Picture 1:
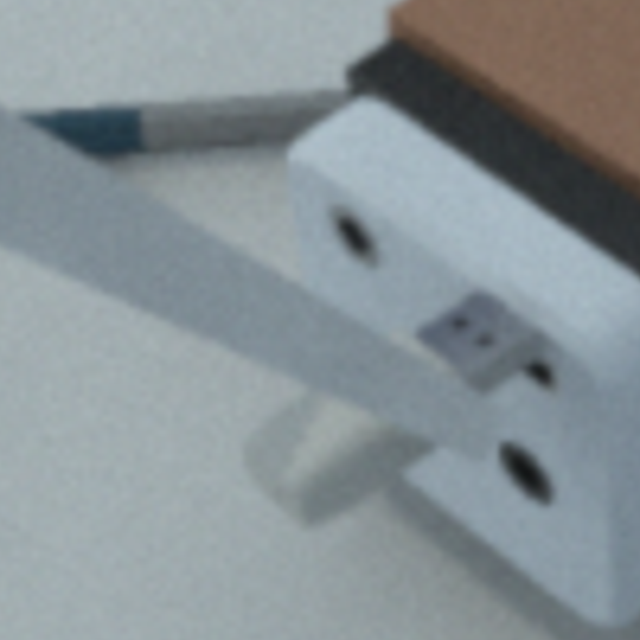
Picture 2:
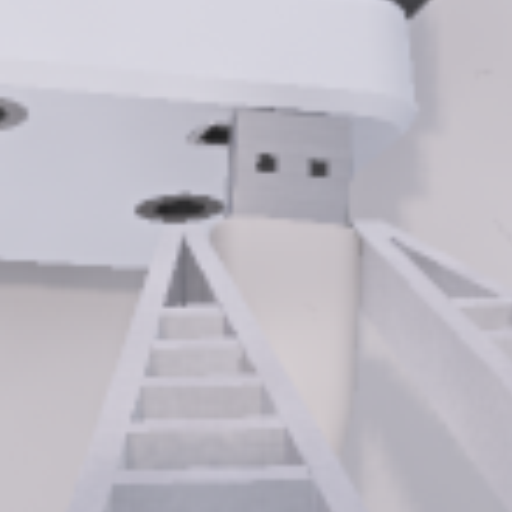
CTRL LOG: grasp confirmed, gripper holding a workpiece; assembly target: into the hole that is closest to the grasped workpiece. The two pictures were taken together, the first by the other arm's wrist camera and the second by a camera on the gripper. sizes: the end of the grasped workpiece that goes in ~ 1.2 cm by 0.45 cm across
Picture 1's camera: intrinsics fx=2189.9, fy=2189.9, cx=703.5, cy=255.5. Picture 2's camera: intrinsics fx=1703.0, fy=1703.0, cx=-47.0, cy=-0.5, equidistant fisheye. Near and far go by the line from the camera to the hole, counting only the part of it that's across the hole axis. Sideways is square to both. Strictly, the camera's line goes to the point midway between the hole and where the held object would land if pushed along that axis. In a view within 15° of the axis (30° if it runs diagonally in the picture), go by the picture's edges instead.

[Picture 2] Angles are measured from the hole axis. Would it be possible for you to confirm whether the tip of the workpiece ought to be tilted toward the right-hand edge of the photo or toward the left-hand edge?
It ought to be tilted toward the left-hand edge.
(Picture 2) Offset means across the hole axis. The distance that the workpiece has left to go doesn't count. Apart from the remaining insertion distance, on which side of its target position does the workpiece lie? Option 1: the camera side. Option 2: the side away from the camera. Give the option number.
1
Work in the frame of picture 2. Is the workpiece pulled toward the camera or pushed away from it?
pulled
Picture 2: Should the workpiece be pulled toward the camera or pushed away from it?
pushed
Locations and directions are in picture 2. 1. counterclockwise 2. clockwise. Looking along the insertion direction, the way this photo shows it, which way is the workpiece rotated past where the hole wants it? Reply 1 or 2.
1
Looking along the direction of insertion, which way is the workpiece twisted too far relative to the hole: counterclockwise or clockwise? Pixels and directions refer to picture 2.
counterclockwise
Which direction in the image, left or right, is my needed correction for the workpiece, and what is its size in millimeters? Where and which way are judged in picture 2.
Left, 4 mm
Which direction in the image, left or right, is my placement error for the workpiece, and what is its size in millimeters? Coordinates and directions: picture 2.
Right, 4 mm
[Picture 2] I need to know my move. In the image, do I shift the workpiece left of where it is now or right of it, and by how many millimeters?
Left of it, 4 mm
